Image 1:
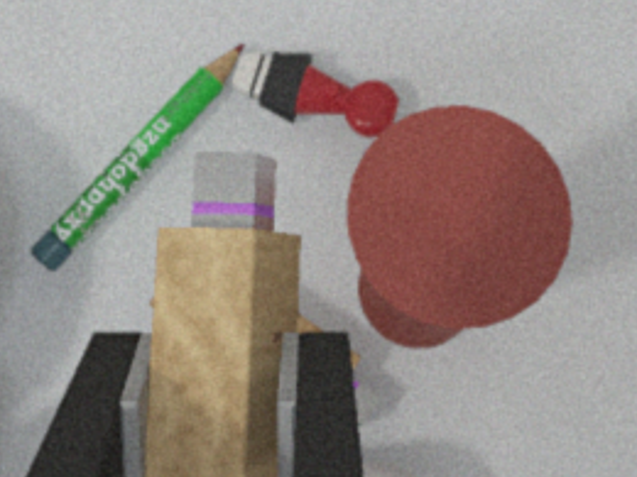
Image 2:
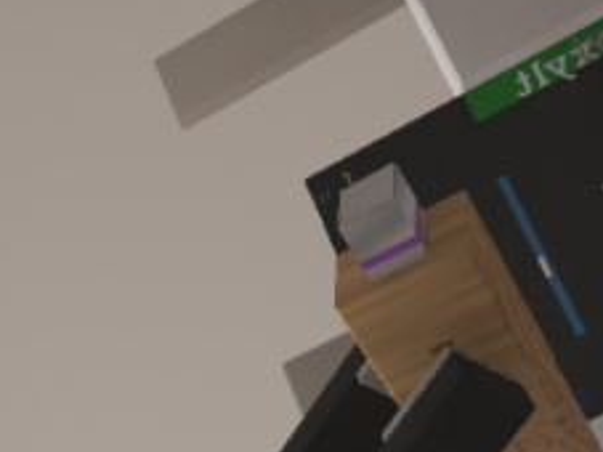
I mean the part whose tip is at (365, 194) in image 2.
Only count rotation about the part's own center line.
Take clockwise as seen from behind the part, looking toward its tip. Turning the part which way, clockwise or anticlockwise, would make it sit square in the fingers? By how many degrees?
16° clockwise
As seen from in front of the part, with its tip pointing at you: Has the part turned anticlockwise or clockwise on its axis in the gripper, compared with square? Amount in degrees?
16° clockwise
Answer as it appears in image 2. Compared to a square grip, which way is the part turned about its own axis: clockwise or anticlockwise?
Clockwise
